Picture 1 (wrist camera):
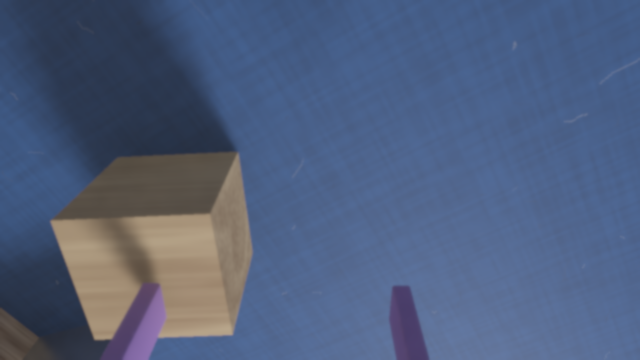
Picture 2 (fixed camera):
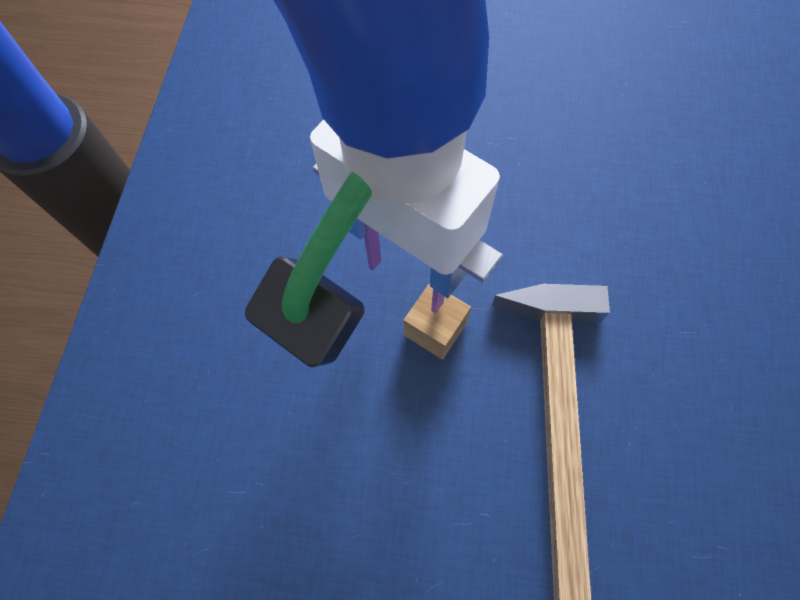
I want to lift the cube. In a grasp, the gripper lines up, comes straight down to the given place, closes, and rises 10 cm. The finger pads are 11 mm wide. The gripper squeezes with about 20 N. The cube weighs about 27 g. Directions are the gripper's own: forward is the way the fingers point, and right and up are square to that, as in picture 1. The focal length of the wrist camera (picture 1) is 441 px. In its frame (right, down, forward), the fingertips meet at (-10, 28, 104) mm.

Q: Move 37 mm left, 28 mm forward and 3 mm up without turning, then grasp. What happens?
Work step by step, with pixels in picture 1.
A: Open fingertips: (67, 221) and (250, 223)
Their height above the table: 10 mm
Way in: clear.
The fingers overlap it by 26 mm from their tips.
Width at the pads: 35 mm
Once gripped, the pads press on it head-on.
Weight: about 27 g
Center of mass: (171, 239), 1 mm horizontally from the middle of where it's gripped
The pads can hold that.
Answer: It's held firmly, and lifts cleanly.

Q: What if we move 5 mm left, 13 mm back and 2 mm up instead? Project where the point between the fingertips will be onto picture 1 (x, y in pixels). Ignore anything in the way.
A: (246, 334)

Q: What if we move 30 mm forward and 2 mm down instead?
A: (286, 237)

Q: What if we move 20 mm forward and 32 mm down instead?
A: (286, 338)
